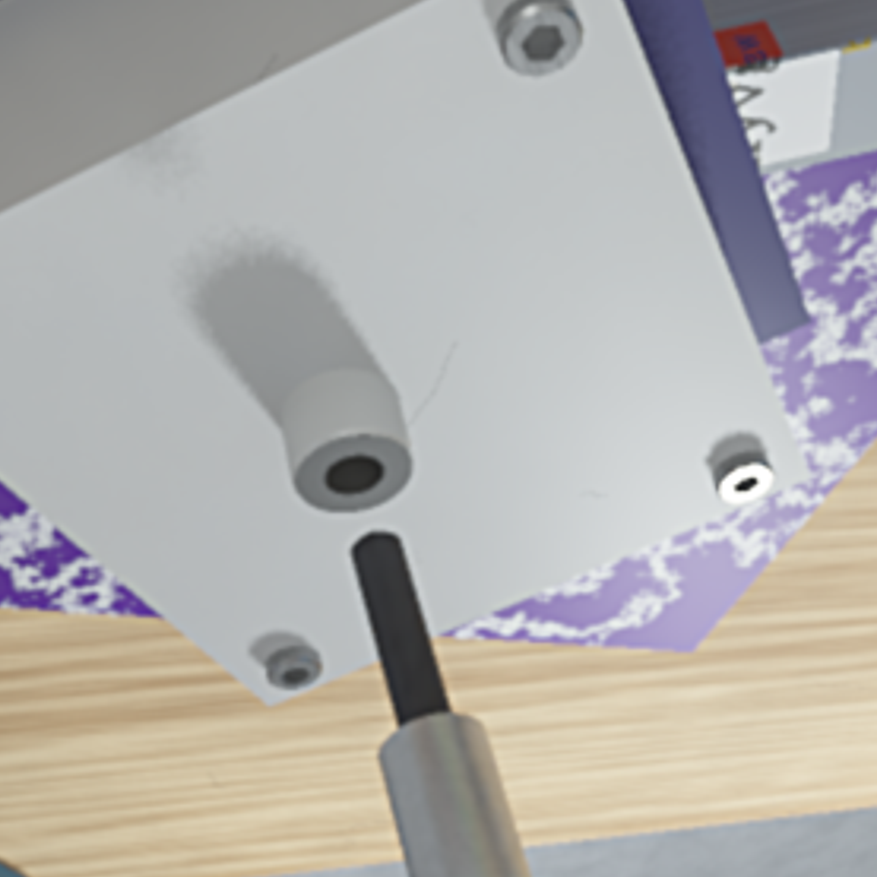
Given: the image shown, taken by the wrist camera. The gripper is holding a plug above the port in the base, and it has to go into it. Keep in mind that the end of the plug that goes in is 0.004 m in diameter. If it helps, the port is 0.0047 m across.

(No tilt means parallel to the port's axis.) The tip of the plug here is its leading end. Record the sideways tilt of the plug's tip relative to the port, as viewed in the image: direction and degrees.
Left, 2°
